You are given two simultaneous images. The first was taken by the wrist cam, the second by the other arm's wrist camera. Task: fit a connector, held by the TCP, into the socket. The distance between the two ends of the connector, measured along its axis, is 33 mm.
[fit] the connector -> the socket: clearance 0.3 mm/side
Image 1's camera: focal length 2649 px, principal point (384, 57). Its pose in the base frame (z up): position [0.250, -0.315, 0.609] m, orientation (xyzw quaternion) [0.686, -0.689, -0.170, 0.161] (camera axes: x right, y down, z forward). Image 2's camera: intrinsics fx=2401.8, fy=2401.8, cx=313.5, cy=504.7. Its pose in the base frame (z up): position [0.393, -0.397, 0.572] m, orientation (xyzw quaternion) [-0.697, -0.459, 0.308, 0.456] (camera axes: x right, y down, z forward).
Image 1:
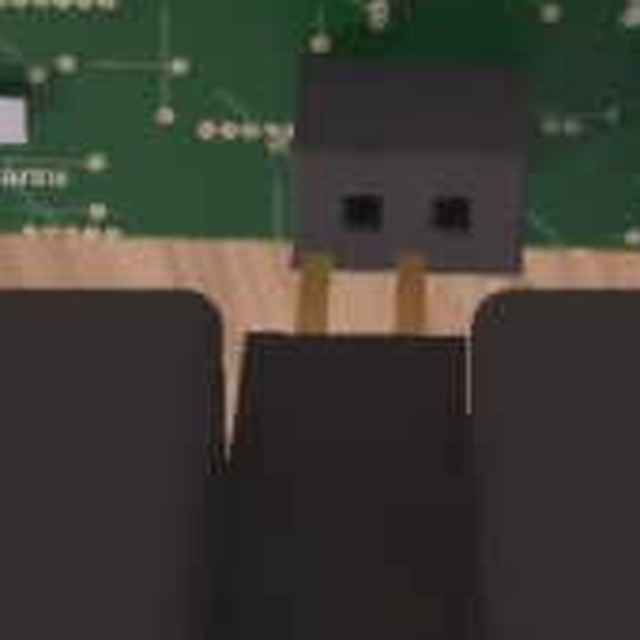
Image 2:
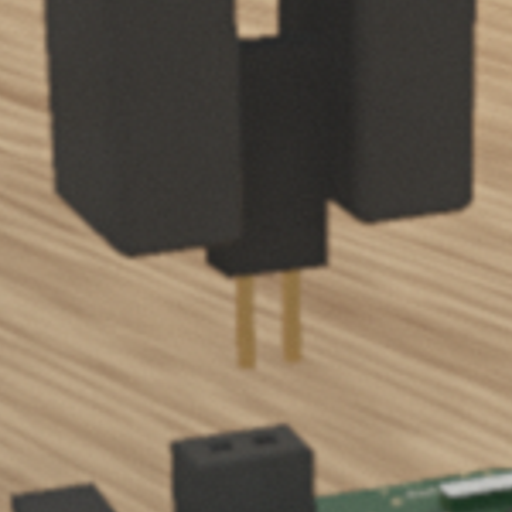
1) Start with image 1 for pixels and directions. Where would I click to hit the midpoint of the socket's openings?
(408, 215)
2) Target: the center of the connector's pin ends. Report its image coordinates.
(364, 264)
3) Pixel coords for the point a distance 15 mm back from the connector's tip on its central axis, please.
(353, 437)
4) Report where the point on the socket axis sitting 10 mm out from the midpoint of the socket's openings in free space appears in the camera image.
(407, 309)
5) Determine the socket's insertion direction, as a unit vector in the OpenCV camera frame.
[0.01, -0.45, 0.89]
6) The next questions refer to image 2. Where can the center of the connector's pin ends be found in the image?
(269, 363)
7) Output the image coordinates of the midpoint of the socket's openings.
(242, 443)
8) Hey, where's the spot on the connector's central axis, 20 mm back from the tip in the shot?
(265, 172)
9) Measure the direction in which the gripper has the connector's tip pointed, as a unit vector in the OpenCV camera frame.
[0.01, 0.94, 0.35]
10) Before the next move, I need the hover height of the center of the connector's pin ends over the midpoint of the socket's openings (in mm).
9
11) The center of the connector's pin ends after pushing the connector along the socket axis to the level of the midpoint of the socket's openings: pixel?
(271, 447)
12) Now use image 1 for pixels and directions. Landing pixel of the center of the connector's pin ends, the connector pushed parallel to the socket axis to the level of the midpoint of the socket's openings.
(367, 178)
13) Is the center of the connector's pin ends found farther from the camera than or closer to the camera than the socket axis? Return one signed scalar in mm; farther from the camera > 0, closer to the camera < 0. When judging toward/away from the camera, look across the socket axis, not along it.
-2
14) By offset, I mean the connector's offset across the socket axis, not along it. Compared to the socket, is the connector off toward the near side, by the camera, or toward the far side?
Toward the near side, 2 mm.
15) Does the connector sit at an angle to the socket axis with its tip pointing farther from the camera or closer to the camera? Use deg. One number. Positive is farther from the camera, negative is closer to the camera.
-3
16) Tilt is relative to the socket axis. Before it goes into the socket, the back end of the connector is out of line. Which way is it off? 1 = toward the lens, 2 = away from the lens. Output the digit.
2
